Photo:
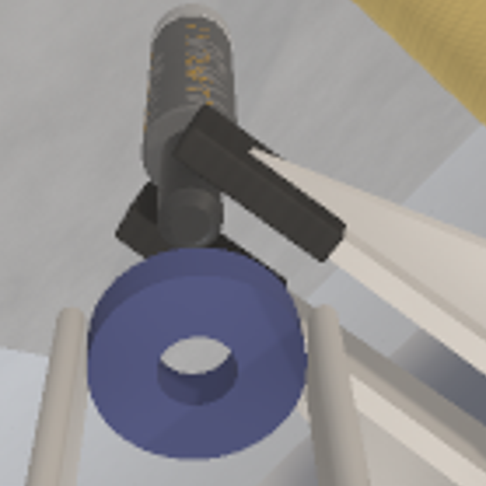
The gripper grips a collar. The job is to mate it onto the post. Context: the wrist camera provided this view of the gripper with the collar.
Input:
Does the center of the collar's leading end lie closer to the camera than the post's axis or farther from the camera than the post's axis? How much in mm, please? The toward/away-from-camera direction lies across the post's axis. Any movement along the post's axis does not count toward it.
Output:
8.4 mm farther
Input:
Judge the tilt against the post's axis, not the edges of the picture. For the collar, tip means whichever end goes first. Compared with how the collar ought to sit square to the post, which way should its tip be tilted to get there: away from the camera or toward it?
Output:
Away from the camera
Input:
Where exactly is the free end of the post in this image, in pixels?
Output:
(189, 224)
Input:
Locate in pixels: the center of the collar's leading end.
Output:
(193, 340)
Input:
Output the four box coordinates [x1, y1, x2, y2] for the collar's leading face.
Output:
[87, 246, 301, 427]
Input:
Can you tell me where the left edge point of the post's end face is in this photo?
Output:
(169, 224)
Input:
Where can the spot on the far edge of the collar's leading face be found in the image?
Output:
(192, 427)
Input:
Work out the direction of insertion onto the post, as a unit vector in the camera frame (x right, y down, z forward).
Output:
[0.07, -0.50, 0.86]
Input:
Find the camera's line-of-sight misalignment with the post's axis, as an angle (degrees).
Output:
22.0
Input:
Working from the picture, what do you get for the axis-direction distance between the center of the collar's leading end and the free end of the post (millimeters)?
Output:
21.6
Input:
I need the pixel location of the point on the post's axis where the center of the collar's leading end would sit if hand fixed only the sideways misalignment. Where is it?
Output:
(189, 284)
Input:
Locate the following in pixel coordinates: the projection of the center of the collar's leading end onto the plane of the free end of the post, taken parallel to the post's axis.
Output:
(194, 276)
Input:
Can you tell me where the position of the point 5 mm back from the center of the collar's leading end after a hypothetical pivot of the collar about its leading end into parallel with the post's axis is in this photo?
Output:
(193, 357)
